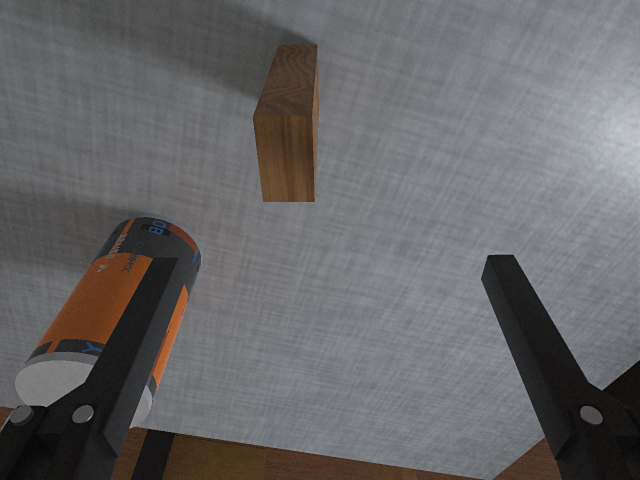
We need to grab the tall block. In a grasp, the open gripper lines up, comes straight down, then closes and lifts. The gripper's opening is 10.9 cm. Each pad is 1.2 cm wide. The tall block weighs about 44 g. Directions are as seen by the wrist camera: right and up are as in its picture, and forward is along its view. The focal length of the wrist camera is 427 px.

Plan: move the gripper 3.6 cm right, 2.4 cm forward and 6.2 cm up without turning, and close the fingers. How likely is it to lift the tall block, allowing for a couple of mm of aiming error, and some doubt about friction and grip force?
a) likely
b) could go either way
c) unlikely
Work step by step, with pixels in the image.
Open fingertips: [285, 118] and [547, 113]
Their height above the table: 7.0 cm
Way in: a finger hits the tall block at [279, 162].
Answer: c

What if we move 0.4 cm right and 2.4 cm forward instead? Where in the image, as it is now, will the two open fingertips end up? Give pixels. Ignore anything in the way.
[209, 266] and [471, 264]

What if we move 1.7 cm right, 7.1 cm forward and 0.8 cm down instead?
[256, 275] and [463, 273]
